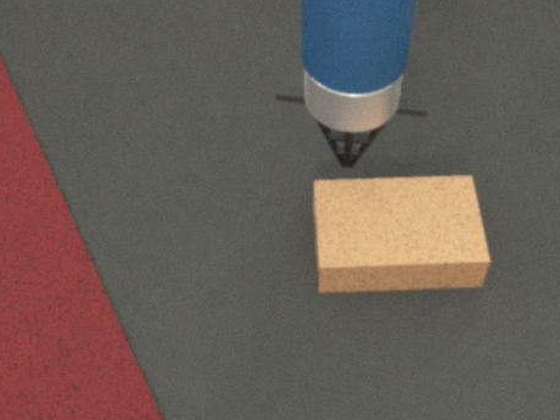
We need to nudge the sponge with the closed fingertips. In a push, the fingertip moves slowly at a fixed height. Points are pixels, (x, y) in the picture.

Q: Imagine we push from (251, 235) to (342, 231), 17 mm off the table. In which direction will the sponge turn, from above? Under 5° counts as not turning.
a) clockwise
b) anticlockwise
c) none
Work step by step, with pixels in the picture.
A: In the picture, it goes mostly right.
The center of mass is at (396, 232).
The push's line passes through the center of mass.
Pushing right, through the center of mass, slides it with almost no turn.
Answer: c
